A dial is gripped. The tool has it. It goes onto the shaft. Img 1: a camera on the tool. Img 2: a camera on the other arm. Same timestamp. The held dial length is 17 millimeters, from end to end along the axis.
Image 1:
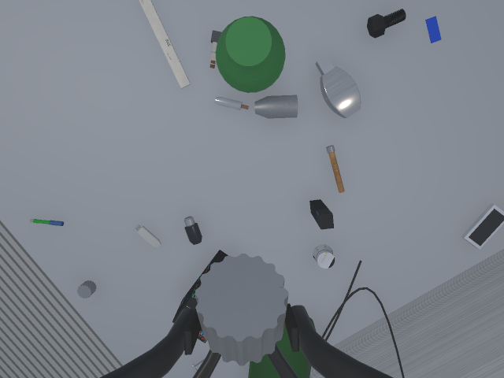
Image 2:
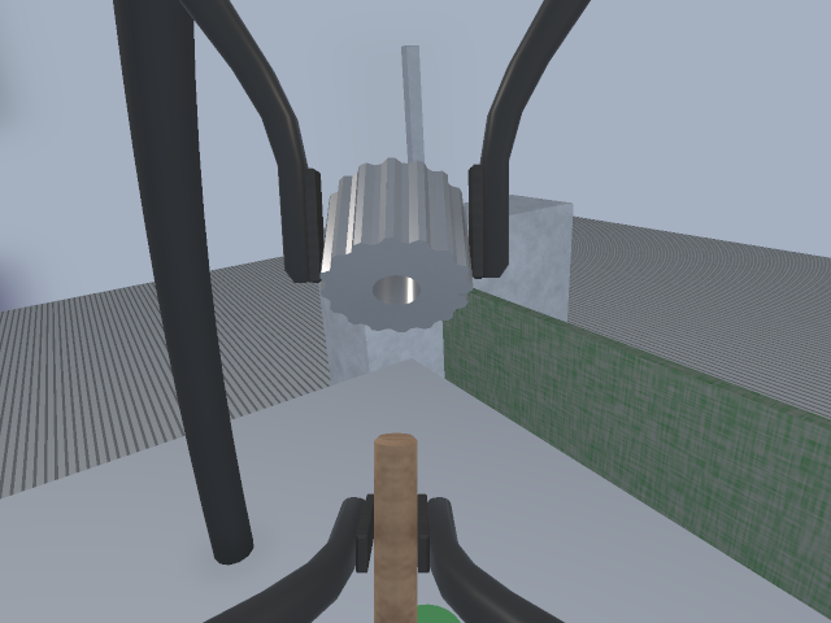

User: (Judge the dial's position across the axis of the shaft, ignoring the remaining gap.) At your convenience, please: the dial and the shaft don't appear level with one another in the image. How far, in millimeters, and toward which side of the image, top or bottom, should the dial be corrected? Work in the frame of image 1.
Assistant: Toward the top, 6 mm

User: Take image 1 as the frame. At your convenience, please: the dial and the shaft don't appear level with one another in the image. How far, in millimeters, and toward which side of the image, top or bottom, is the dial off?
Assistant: Toward the bottom, 6 mm

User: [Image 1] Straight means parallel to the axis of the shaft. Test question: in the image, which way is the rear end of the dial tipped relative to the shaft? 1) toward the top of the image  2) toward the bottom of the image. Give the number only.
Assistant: 1

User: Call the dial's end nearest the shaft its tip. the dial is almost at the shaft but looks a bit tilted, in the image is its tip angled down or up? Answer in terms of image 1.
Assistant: its tip is angled down.

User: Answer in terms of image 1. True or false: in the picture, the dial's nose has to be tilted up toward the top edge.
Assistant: True

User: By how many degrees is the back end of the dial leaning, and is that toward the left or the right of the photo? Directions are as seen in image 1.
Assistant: 1.6°, toward the left.
